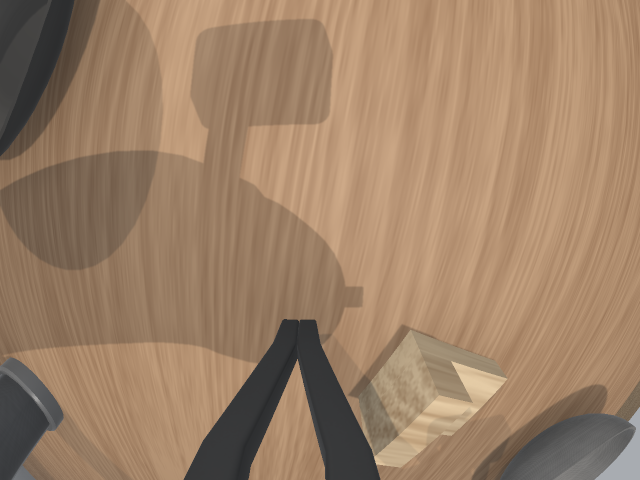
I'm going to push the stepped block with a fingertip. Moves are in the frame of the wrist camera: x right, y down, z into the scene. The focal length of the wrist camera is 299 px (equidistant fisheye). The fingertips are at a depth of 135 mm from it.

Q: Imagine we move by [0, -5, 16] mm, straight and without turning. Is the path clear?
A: No.

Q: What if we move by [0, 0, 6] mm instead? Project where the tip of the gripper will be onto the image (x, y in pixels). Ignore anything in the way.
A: [300, 325]
